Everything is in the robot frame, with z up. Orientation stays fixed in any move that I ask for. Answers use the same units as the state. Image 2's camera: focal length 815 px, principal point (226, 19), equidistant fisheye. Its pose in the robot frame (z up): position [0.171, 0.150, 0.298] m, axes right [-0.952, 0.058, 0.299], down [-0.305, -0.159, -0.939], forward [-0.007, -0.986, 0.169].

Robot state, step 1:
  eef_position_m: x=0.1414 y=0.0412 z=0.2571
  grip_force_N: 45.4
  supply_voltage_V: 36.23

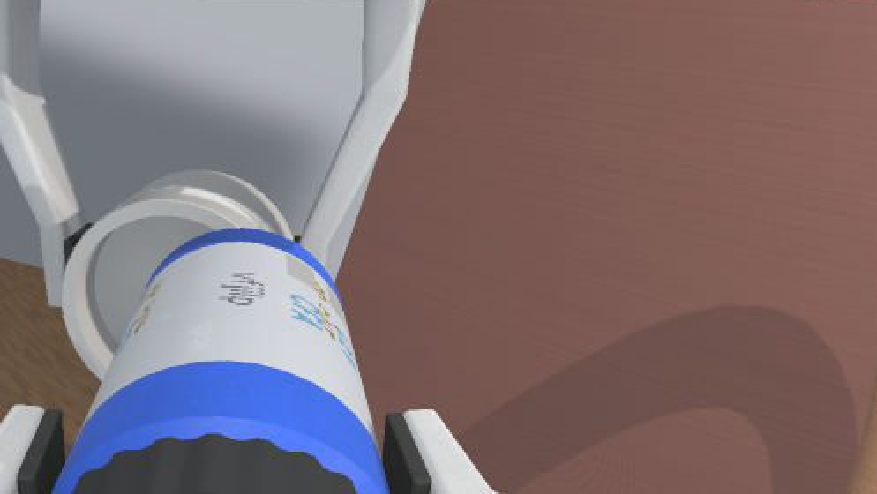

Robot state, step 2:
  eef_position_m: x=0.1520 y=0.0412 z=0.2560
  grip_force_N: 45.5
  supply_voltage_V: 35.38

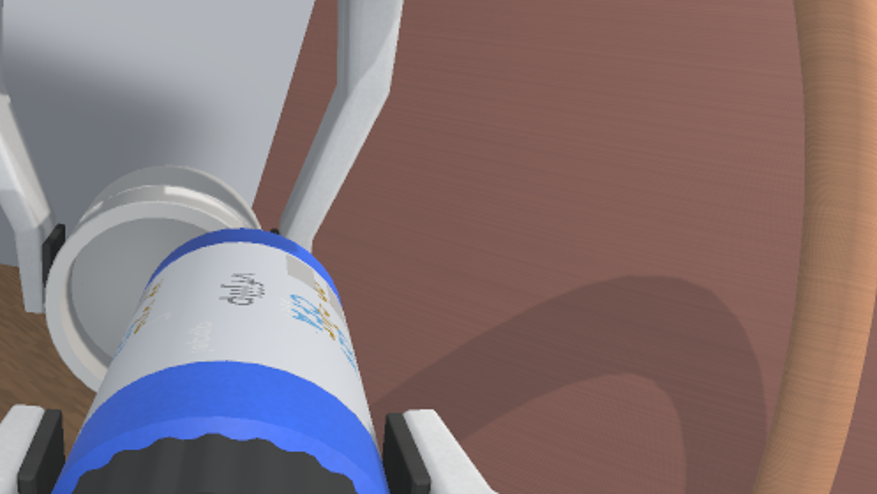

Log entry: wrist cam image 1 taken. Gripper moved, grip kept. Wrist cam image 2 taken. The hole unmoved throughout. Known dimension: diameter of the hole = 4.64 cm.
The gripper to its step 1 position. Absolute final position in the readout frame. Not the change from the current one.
x=0.1414 y=0.0412 z=0.2571

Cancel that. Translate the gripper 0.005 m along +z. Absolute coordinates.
x=0.1520 y=0.0412 z=0.2610

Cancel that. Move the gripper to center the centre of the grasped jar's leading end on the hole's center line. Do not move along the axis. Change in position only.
x=0.0169 y=-0.0016 z=-0.0085
